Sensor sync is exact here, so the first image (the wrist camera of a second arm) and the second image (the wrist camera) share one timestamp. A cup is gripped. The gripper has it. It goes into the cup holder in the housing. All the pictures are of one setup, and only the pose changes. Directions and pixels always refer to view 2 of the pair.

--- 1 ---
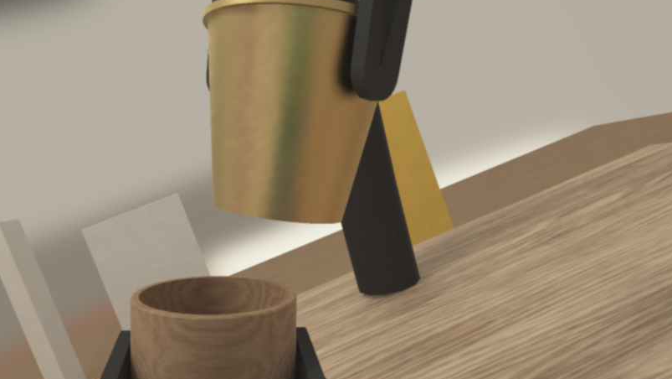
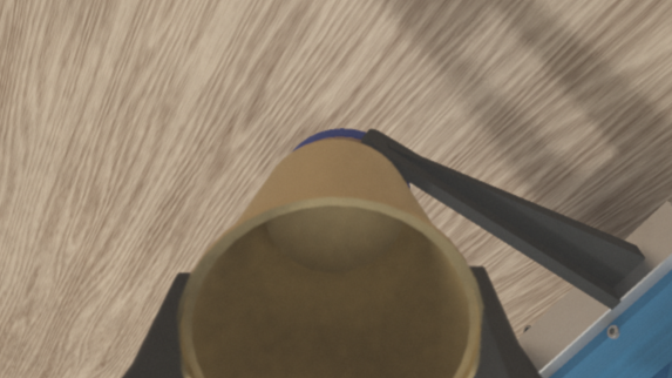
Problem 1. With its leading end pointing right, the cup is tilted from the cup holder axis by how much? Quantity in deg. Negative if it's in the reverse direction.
-6
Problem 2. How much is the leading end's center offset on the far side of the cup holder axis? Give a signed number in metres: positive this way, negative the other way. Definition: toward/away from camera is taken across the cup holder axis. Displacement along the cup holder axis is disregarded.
-0.021
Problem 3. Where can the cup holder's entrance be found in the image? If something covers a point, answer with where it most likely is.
(334, 233)
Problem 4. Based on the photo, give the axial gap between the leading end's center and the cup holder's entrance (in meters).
0.022 m

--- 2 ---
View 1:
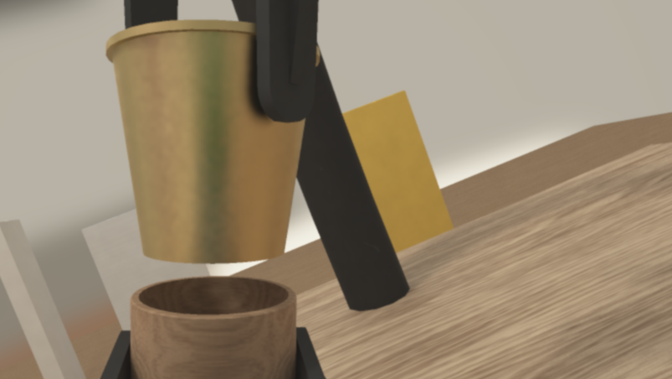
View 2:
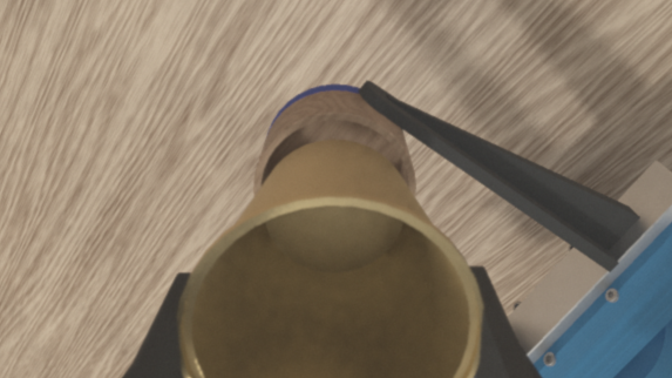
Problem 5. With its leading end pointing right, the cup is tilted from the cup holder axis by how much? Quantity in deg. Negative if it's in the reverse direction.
0
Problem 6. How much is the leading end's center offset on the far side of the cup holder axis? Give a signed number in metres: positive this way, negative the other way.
0.000
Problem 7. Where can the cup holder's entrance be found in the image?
(335, 190)
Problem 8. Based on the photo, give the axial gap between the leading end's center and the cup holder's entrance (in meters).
0.012 m

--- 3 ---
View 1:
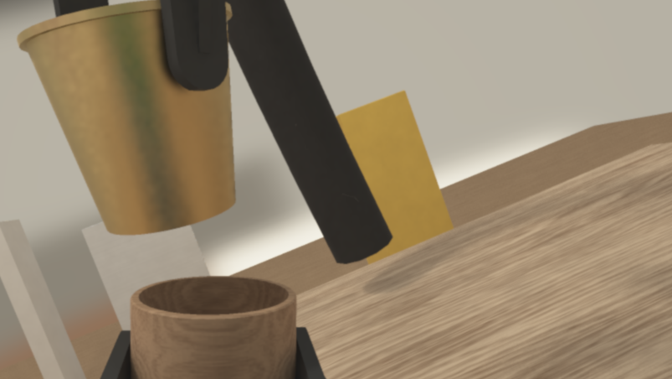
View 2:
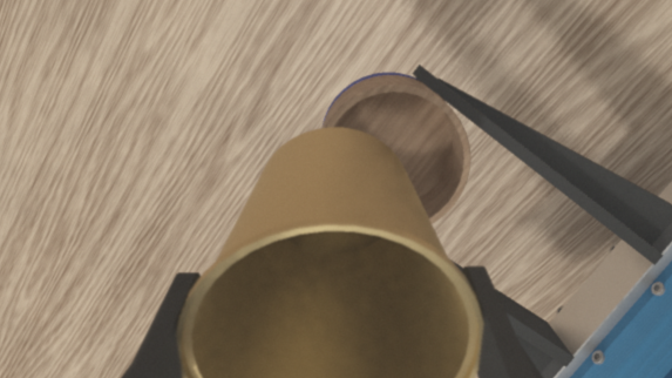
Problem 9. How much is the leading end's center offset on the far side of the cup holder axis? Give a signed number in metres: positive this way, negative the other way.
0.001
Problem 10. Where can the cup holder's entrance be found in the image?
(394, 161)
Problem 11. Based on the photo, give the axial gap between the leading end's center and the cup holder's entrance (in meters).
0.022 m

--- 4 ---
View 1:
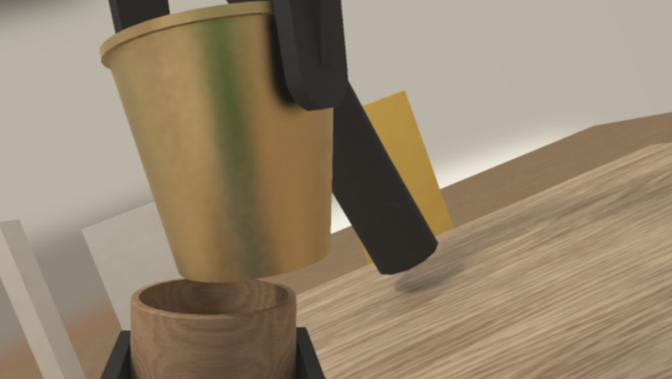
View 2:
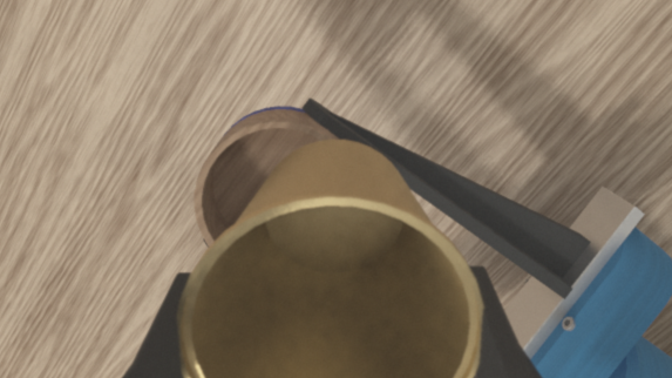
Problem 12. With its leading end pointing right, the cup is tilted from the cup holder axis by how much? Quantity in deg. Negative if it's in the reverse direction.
3
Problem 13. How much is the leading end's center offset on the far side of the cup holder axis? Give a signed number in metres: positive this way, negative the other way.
-0.001
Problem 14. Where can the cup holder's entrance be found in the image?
(278, 201)
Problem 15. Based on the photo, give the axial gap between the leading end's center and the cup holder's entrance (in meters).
0.012 m
